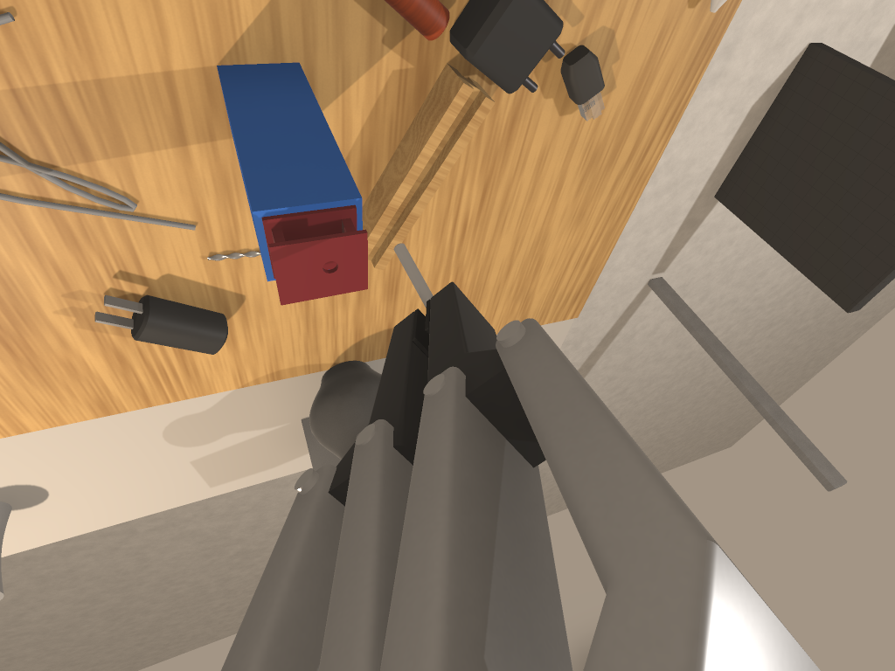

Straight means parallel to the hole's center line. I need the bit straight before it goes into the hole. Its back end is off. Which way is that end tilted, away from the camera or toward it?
Away from the camera.

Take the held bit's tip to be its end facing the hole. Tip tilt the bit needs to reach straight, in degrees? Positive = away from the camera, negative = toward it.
+18°

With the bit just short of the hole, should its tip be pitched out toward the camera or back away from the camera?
Back away from the camera

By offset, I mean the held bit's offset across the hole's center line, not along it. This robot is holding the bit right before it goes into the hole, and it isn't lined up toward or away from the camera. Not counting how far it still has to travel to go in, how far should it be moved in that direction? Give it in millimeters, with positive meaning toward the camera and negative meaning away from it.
-8.9 mm

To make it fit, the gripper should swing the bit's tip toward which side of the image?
Right

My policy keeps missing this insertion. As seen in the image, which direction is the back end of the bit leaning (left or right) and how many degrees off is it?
Right, 5 degrees

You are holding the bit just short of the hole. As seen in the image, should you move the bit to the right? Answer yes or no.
No
